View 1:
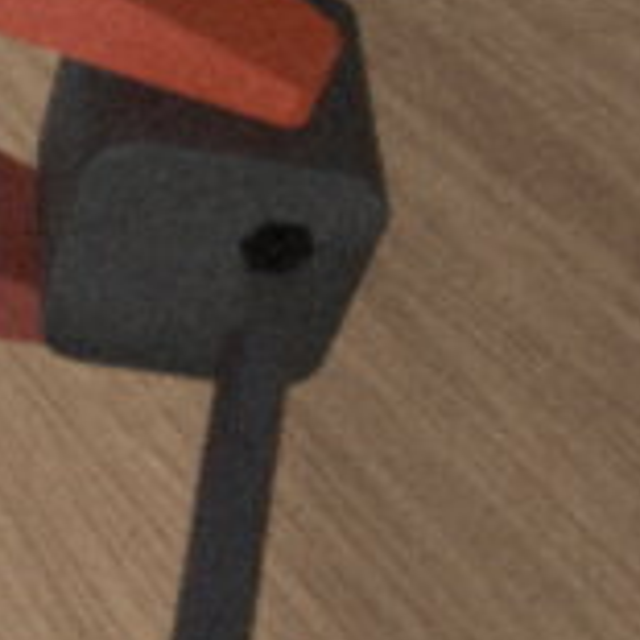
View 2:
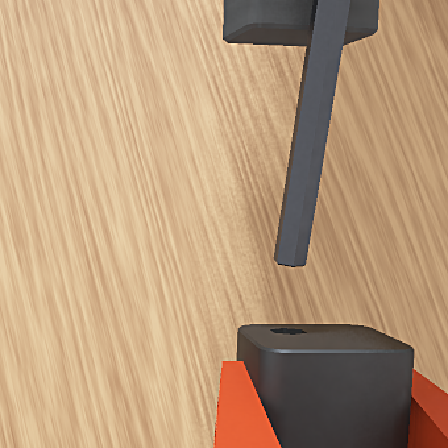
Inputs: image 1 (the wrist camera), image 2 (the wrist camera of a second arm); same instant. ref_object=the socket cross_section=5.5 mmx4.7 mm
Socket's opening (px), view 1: (277, 248)
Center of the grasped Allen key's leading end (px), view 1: (257, 342)
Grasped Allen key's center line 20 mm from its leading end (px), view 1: (218, 599)
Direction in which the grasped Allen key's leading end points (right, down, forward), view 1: [0.18, -0.79, 0.59]
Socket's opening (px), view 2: (288, 331)
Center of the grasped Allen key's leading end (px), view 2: (289, 263)
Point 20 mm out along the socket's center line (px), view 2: (294, 192)
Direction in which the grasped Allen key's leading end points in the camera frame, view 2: [-0.07, 0.94, 0.32]
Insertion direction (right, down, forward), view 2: [0.00, 0.99, 0.16]
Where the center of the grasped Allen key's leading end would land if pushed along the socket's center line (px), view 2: (286, 334)
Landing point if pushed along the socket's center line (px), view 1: (246, 232)

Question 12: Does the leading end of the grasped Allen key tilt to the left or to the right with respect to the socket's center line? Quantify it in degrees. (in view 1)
Right, 11°

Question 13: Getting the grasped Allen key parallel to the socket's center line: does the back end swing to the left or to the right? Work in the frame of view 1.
Right

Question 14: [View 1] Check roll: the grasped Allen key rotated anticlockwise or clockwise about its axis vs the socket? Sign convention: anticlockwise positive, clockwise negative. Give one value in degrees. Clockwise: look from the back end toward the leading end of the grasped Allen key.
-1

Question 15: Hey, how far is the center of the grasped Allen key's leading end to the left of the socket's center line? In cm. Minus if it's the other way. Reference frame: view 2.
0.0
